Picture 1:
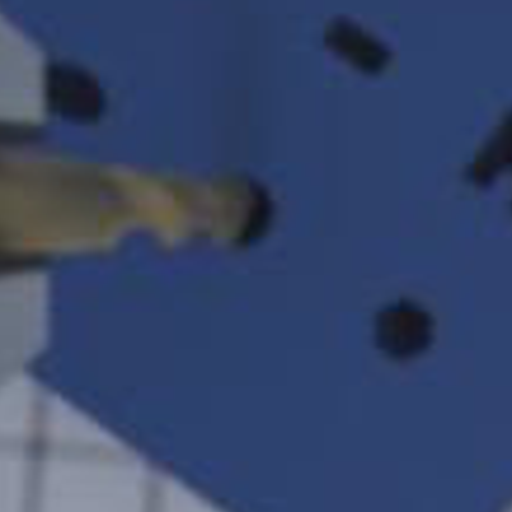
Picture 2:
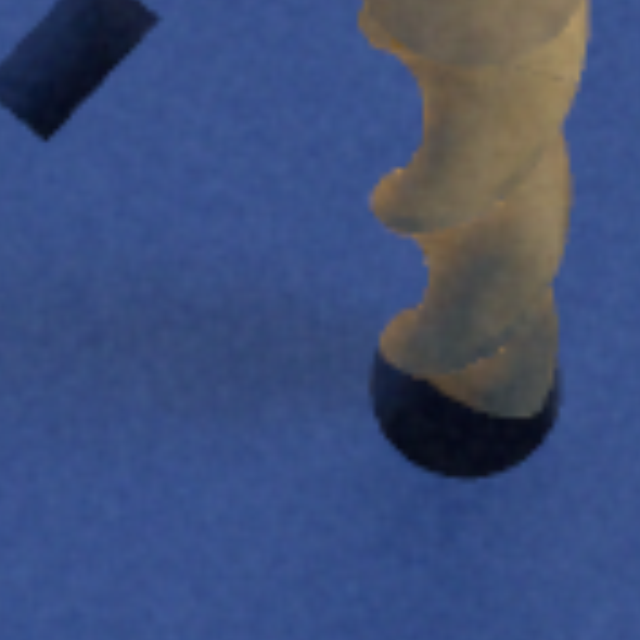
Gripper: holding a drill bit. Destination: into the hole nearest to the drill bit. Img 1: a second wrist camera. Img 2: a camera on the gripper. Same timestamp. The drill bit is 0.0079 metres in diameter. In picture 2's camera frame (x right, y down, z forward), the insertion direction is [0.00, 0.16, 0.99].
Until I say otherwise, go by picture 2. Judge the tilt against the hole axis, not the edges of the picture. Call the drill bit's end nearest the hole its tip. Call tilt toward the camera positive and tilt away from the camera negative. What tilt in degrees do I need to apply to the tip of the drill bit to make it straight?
+2.0°

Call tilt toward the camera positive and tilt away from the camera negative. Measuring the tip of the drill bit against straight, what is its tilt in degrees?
-2.0°

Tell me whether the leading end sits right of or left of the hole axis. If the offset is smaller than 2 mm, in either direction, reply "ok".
ok

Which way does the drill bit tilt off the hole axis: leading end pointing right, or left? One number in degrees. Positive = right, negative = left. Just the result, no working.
1.4
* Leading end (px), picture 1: (231, 212)
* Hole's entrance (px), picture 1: (237, 211)
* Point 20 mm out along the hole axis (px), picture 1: (193, 213)
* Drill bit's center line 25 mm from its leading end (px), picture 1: (165, 209)
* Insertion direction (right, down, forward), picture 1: [0.00, -0.02, 1.00]
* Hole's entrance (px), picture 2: (465, 385)
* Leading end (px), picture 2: (468, 362)
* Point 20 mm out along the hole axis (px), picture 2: (480, 240)
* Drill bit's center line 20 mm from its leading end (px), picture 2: (470, 226)
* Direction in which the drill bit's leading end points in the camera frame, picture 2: [0.03, 0.13, 0.99]
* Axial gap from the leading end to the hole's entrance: 3 mm
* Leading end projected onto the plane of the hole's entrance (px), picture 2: (466, 384)
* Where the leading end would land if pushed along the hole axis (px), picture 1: (237, 211)
